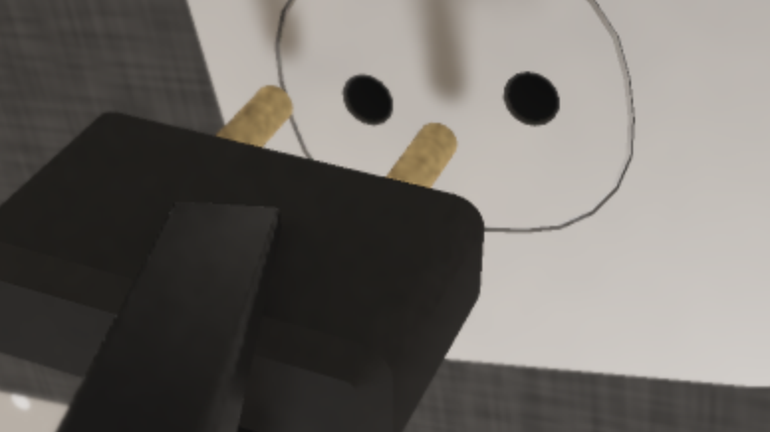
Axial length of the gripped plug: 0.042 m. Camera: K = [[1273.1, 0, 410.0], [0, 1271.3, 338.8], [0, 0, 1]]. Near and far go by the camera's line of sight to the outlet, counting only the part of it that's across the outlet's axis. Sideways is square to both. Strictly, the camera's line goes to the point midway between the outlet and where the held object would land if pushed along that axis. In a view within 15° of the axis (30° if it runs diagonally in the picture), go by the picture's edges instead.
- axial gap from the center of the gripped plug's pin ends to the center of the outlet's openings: 0.004 m
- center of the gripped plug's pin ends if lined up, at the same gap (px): (433, 115)

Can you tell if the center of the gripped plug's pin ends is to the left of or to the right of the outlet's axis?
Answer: left

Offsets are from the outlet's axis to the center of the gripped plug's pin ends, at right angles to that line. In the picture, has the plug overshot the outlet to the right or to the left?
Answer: It has overshot to the left.
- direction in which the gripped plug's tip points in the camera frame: [0.37, -0.61, 0.70]

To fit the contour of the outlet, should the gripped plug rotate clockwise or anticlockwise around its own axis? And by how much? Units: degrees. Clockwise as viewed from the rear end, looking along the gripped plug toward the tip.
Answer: 14.1° anticlockwise

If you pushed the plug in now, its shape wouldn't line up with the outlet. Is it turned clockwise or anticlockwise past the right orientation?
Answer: It's turned clockwise past it.
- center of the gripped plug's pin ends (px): (356, 119)
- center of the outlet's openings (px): (447, 99)

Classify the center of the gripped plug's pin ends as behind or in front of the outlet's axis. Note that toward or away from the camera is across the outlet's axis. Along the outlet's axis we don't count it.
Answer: behind
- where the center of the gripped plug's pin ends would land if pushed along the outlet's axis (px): (371, 103)

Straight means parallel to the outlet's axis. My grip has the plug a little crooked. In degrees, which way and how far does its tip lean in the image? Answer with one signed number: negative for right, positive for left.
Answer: 2.4°

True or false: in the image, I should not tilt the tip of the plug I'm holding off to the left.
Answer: True
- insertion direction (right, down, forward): [0.39, -0.58, 0.72]
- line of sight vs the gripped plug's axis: 39.2°
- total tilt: 2.6°
